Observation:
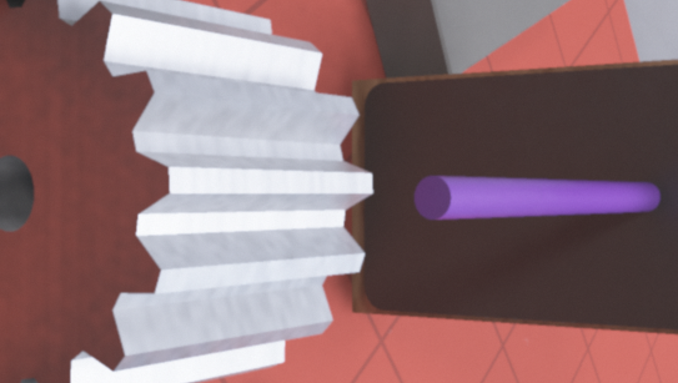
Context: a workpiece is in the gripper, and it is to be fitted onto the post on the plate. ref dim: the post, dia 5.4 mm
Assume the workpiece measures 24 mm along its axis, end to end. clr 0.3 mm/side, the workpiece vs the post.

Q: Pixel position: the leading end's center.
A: x=228, y=193

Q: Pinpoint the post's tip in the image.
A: x=432, y=197

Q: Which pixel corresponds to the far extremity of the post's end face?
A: x=414, y=197

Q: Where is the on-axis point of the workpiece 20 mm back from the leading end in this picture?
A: x=50, y=193

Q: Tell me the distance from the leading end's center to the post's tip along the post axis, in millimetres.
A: 30.3 mm

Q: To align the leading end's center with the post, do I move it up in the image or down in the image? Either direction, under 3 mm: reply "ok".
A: ok

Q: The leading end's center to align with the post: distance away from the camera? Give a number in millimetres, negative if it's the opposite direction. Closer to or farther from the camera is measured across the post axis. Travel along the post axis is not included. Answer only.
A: -4.3

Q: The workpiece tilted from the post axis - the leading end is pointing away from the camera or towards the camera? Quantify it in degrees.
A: 0°

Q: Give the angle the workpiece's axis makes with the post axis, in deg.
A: 0°
